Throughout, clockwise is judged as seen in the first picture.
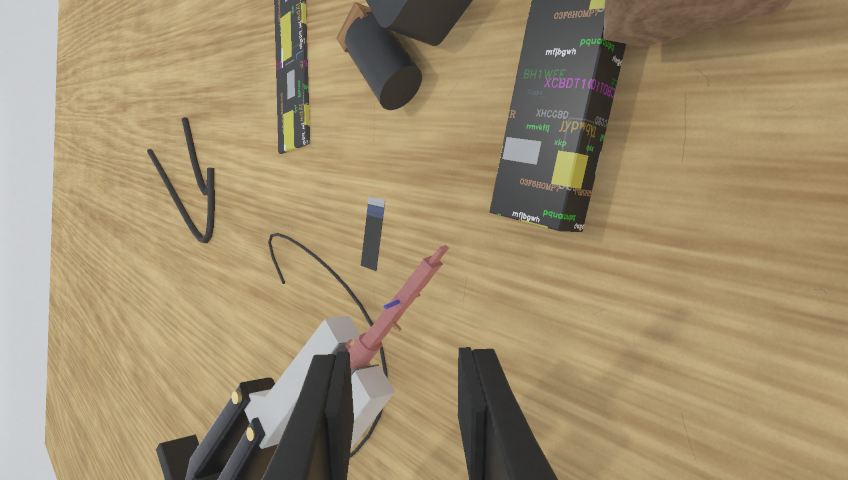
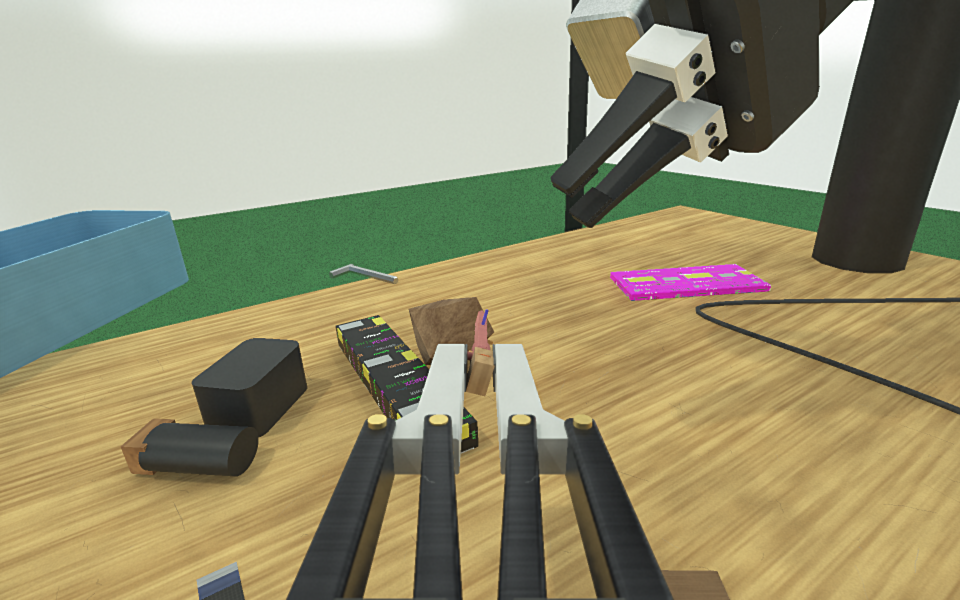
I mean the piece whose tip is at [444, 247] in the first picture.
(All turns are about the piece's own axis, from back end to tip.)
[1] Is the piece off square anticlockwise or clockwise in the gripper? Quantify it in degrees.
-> 15° anticlockwise

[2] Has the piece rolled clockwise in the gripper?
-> No

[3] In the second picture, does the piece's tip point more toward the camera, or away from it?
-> Away
